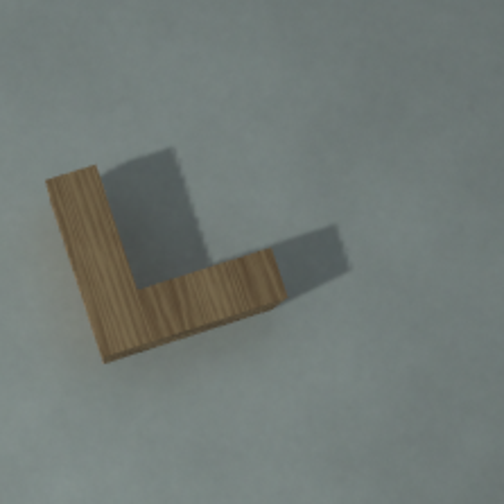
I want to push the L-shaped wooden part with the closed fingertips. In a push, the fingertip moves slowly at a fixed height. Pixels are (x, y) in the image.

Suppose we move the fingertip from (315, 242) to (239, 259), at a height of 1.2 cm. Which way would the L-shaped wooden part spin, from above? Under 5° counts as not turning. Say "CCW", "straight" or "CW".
straight
